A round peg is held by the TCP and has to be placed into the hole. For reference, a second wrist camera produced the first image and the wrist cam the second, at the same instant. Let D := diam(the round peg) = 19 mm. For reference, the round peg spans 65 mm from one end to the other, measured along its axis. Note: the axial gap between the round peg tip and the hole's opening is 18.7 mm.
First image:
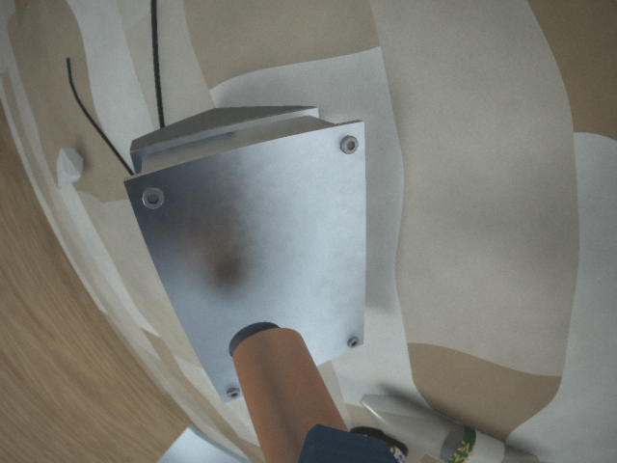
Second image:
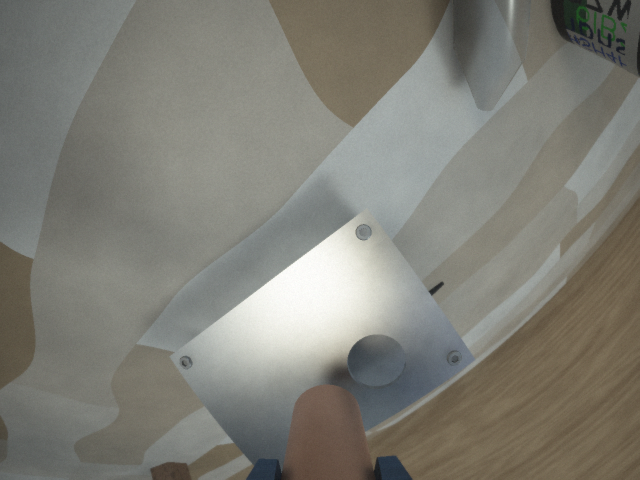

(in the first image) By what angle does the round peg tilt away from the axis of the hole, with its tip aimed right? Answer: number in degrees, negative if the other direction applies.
5
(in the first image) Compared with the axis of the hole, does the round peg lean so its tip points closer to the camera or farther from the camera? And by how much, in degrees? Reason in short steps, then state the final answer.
If it were straight, the round peg would be seen about 51° from end-on
It's seen about 58° from end-on
Its back end leans 58 - 51 = 7° farther from the camera, so its tip points closer to the camera
Answer: 7 deg closer
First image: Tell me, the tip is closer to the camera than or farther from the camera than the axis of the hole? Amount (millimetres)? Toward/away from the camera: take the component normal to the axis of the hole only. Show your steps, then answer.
The first image: tip at (268, 351), hole at (256, 343)
The second image: tip at (326, 414), hole at (376, 362)
Let g be the gap along the axis, d the offset away from the first image's camera, and s the offset to the right in the first image
s ≈ 2.1 mm
In the first image it looks 3.1 mm out along the axis: 0.76 g + 0.65 d - 0.01 s = 3.1
In the second image it looks 14.7 mm out along the axis: 0.33 g - 0.59 d - 0.74 s = 14.7
Solving: g = 18.7 mm, d = -17.1 mm
Answer: 17.1 mm closer
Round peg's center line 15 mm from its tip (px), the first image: (288, 401)
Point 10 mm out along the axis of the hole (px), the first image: (267, 365)
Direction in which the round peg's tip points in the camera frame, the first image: [-0.37, -0.56, 0.74]
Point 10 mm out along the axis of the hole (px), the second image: (377, 373)
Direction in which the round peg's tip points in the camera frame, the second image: [0.01, 0.02, 1.00]
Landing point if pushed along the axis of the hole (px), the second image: (333, 388)
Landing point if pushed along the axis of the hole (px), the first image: (246, 307)
